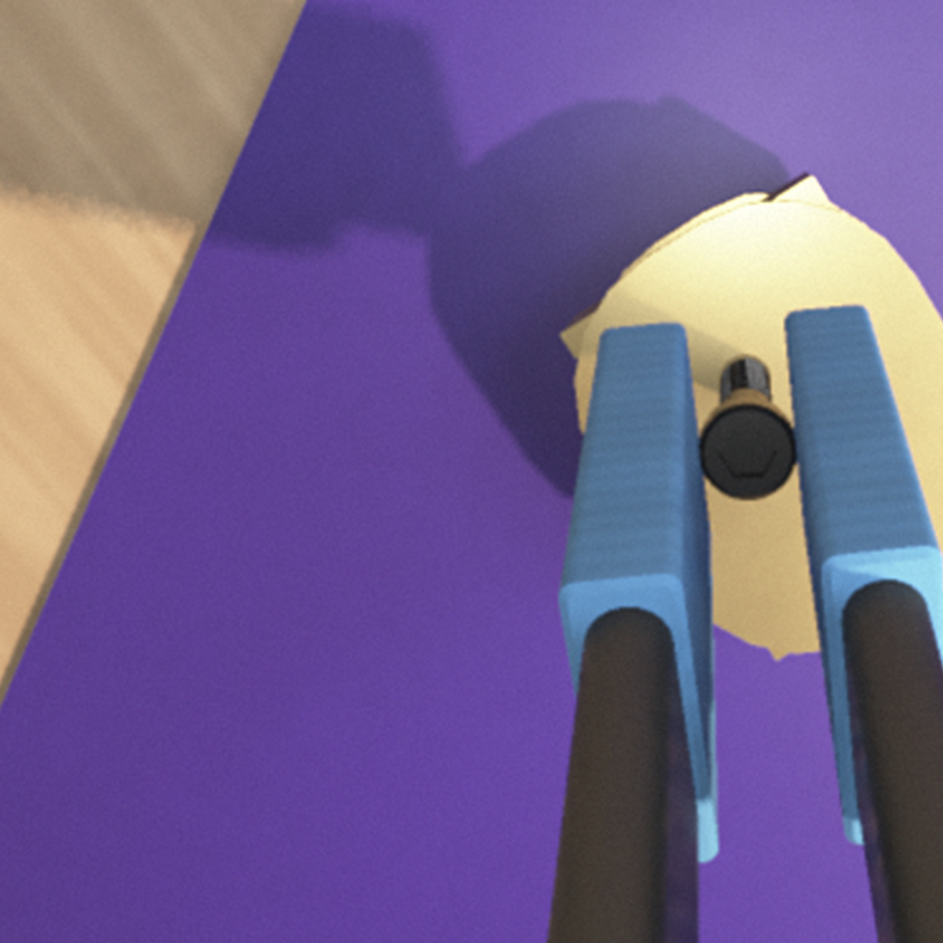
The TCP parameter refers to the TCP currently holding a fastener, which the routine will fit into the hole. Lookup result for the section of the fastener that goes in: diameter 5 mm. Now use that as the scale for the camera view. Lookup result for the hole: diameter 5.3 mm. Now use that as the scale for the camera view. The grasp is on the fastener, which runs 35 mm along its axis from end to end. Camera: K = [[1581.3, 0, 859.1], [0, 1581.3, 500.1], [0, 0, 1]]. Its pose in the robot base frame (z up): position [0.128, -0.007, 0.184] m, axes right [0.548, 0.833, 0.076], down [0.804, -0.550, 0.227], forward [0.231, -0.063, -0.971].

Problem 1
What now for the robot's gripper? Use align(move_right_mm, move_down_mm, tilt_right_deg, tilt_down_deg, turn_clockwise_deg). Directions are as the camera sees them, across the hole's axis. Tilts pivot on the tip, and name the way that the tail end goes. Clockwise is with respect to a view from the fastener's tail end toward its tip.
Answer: align(0.0, 0.1, 0, 0, 0)
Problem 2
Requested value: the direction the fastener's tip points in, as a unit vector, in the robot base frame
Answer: [0.00, 0.00, -1.00]
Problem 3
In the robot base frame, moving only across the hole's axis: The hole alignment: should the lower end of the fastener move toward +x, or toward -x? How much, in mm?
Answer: 0.0 mm
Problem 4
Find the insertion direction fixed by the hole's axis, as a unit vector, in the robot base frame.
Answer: [0.00, 0.00, -1.00]
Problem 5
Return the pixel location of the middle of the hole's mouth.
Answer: (745, 380)
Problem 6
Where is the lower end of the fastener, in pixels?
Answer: (745, 382)
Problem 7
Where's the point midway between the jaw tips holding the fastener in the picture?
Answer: (746, 429)
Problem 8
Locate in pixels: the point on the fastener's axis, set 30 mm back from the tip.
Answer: (747, 440)
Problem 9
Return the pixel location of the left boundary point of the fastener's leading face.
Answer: (720, 382)
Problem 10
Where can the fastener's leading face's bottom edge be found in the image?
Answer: (745, 406)
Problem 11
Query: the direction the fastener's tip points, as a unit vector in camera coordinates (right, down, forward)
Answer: [-0.08, -0.23, 0.97]
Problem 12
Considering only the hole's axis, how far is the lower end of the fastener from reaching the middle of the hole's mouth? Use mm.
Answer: Hard to tell from nearly end-on: about 0 to 15 mm. A look from the side would settle it.
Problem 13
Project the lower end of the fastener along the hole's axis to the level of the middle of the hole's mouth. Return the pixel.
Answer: (745, 379)
